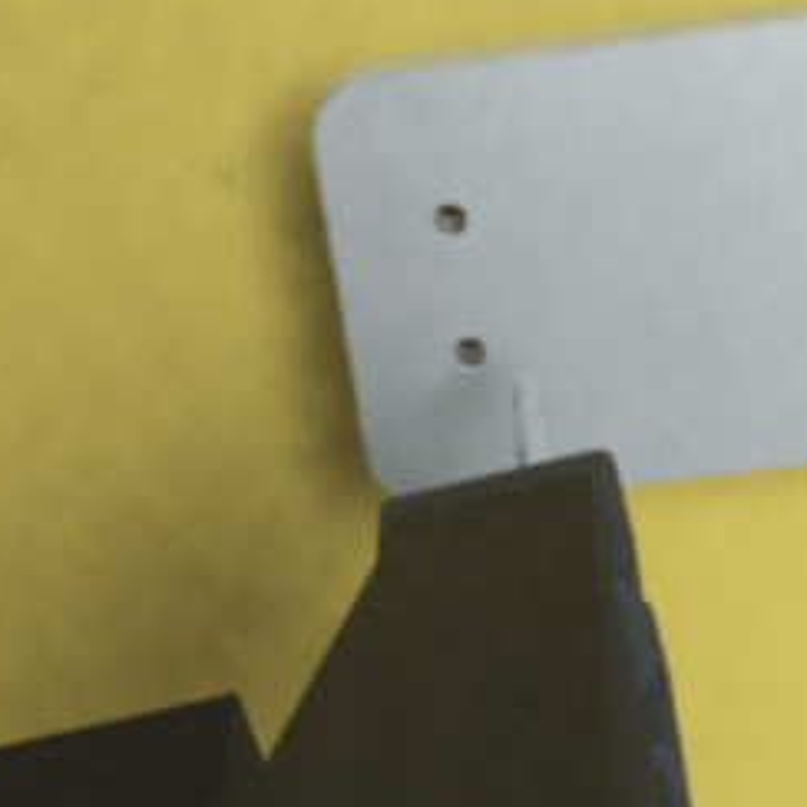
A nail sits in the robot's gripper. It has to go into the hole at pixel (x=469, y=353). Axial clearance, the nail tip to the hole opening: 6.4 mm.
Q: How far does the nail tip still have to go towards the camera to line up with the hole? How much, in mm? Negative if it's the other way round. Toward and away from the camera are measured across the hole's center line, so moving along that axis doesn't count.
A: -1.1

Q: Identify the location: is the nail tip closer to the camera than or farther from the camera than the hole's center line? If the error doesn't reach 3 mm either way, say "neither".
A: neither
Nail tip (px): [525, 373]
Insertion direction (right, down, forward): [0.00, -0.53, 0.85]
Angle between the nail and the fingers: 0.0°
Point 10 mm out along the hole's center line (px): [469, 408]
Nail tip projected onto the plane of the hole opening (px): [523, 339]
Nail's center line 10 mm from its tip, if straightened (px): [528, 431]
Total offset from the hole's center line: 4.5 mm
